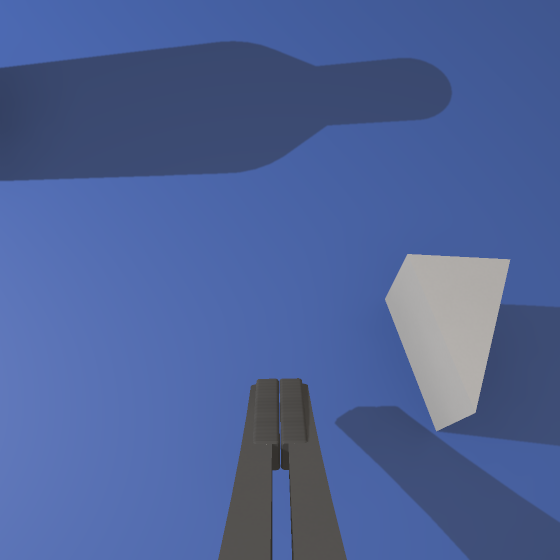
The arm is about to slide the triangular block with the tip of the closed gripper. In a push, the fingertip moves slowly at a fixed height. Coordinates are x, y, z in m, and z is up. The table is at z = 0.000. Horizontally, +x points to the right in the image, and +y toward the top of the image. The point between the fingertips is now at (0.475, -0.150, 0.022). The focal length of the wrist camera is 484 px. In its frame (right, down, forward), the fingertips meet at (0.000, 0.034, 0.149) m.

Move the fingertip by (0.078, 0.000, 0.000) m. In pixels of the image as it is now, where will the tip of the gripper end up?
(532, 391)

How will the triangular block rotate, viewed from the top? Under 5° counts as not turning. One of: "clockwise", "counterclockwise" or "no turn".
counterclockwise

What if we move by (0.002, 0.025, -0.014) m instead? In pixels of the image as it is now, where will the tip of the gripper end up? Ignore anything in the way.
(284, 329)
